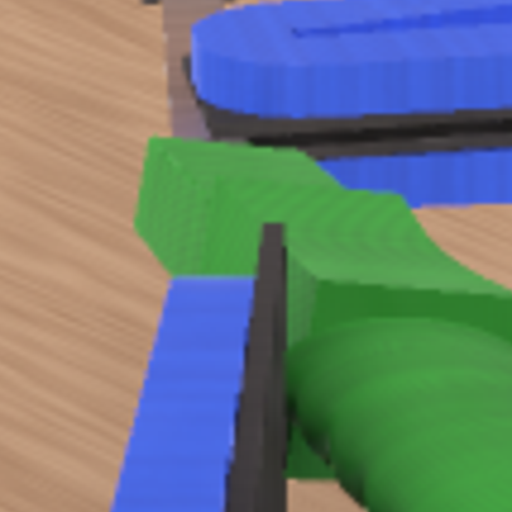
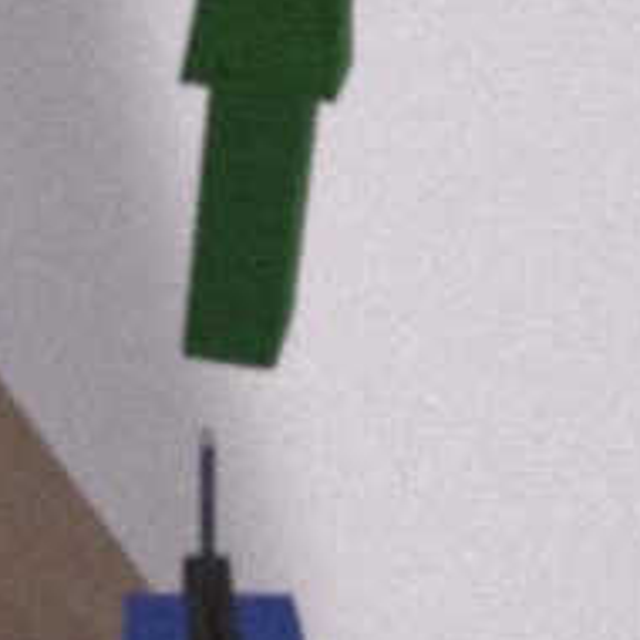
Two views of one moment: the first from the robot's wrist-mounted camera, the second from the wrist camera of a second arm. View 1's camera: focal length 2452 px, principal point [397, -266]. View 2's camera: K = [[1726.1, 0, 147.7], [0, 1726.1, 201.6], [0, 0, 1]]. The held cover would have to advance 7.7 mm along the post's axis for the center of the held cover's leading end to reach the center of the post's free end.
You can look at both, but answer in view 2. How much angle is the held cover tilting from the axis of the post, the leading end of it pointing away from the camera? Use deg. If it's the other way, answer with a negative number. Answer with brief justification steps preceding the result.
If it were straight, the held cover would be seen about 79° from end-on
It's seen about 68° from end-on
Its back end leans 79 - 68 = 11° towards the camera, so its leading end points away from the camera
Final answer: 11

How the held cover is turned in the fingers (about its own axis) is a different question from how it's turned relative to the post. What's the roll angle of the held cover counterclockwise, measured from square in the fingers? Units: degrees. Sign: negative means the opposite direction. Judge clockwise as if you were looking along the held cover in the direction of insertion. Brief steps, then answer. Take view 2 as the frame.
Across its leading end, its midline runs from [193, 330] to [285, 344]
Square in the fingers, that would run from [192, 333] to [285, 341]
So it's rolled about 10° clockwise
Final answer: -10

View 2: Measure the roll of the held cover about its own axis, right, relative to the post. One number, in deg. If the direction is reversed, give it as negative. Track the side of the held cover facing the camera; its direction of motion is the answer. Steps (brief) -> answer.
Across its leading end, its midline runs from [193, 330] to [285, 344]
Matched to the post, that would run from [192, 333] to [285, 341]
So it's rolled about 11° left
Final answer: -11

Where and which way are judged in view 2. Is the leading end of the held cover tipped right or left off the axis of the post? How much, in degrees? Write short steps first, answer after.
Leading end at [239, 337]
20 mm back along its center line: [268, 78]
If it were straight, that would be at [241, 69]
The difference has a component of 26.2 px right
At about 13.83 px/mm, that's 26.2 / 13.83 = 1.9 mm
Its back end leans asin(1.9 / 20) = 5° that way, so its leading end points left
Final answer: 5 degrees left
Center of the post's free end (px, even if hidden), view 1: [214, 185]
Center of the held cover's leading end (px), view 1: [219, 190]
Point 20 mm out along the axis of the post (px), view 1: [226, 288]
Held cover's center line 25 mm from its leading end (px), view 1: [316, 290]
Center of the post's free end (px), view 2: [206, 436]
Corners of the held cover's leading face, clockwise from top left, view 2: [206, 303], [295, 317], [275, 374], [179, 359]
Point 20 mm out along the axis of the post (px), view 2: [207, 173]
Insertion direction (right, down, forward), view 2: [0.00, 0.99, 0.12]
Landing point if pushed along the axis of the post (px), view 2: [238, 437]
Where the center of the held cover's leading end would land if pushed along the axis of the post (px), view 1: [215, 155]

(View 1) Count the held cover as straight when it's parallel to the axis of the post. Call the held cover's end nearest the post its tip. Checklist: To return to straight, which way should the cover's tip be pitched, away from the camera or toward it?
The tip should be pitched 4° toward the camera.

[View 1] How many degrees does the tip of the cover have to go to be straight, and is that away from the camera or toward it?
4°, toward the camera
